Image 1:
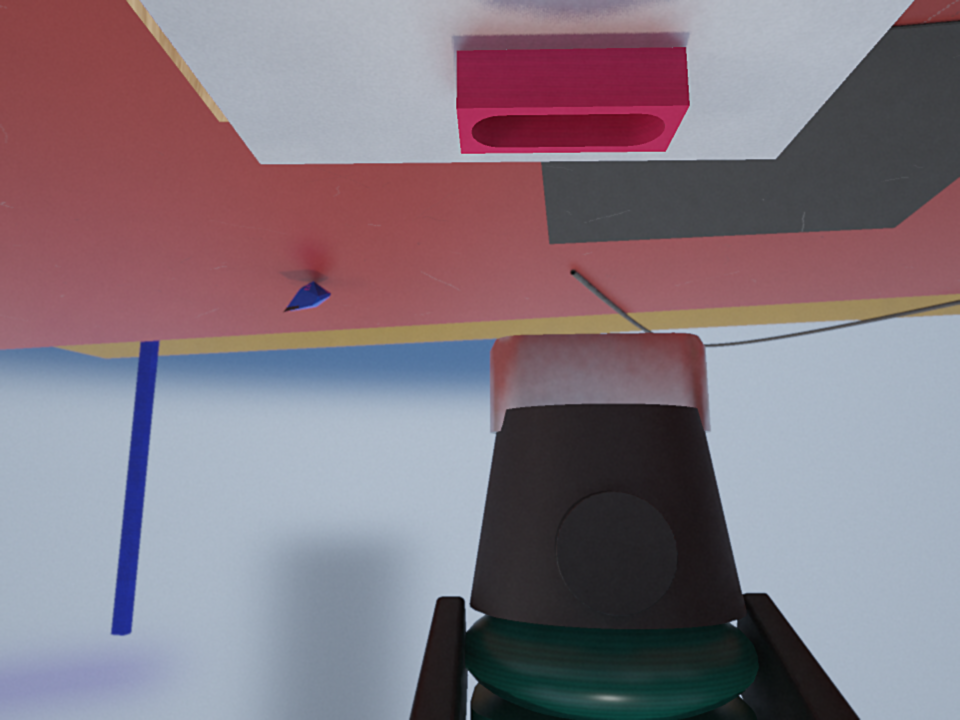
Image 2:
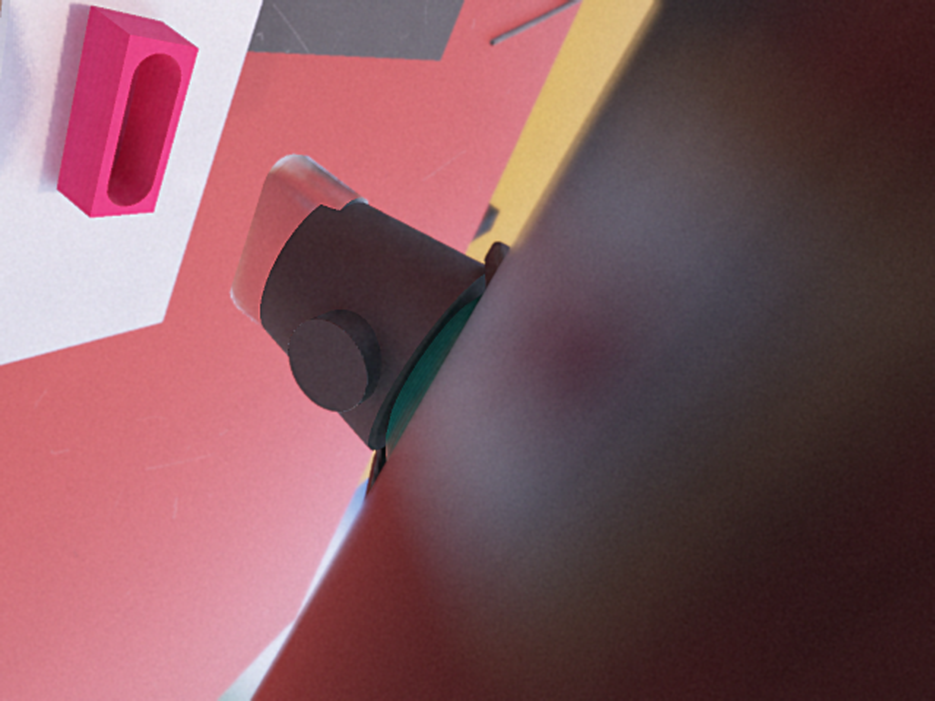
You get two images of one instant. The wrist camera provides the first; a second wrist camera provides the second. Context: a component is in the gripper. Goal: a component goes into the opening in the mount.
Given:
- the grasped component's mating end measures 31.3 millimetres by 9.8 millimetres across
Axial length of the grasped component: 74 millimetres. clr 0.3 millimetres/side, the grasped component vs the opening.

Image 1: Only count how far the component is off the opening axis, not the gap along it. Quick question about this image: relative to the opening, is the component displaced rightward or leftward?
It's displaced rightward.
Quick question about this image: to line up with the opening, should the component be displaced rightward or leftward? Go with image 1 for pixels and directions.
It should be displaced leftward.
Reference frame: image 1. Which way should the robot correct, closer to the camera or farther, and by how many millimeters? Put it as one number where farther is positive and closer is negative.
+4 mm
